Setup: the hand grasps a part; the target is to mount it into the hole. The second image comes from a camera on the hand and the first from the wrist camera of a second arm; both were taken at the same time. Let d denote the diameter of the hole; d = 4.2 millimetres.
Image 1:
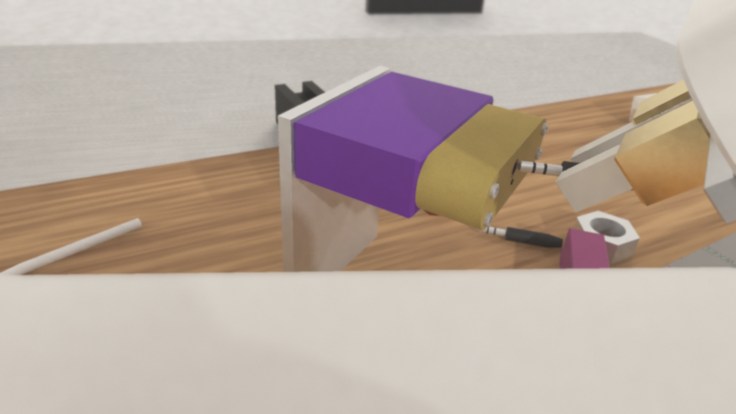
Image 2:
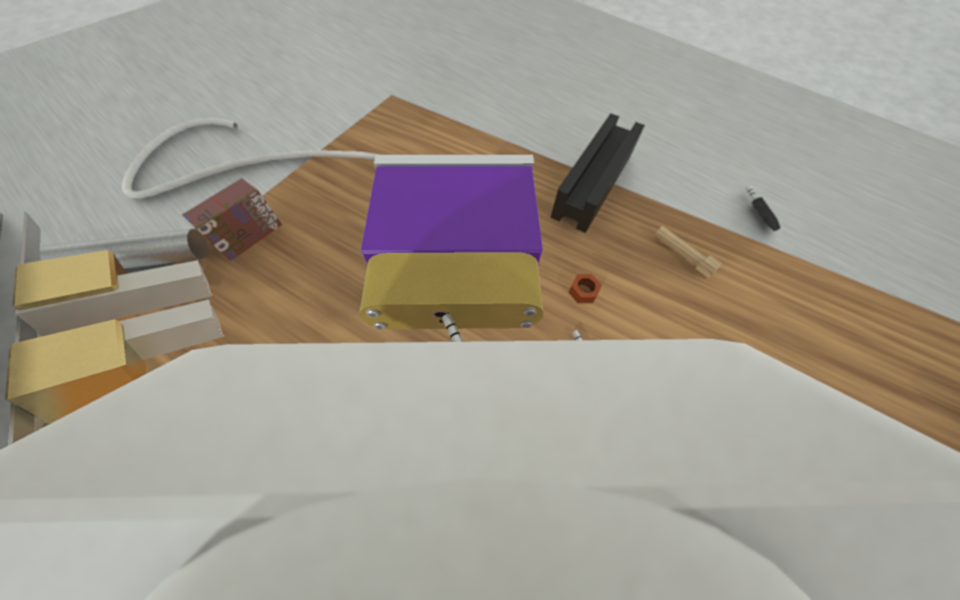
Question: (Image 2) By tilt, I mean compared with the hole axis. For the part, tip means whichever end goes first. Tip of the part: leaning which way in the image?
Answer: Left

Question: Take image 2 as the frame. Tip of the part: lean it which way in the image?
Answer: Right

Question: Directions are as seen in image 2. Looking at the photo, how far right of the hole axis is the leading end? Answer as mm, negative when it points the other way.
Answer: 2.0

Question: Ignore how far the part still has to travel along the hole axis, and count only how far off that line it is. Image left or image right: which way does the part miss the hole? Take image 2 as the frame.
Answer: Image right

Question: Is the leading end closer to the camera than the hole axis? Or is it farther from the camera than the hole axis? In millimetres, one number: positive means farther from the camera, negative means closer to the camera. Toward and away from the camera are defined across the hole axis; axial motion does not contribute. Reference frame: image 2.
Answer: -0.5
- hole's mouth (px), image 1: (514, 168)
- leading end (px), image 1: (518, 165)
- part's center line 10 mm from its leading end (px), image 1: (549, 169)
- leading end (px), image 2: (446, 315)
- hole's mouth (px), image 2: (440, 314)
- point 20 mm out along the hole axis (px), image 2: (438, 370)
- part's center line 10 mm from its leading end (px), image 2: (457, 340)
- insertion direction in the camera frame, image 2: [-0.02, -0.87, 0.49]
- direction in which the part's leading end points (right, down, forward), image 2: [-0.41, -0.81, 0.42]
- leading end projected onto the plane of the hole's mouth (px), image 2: (446, 314)
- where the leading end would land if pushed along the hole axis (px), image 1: (516, 165)
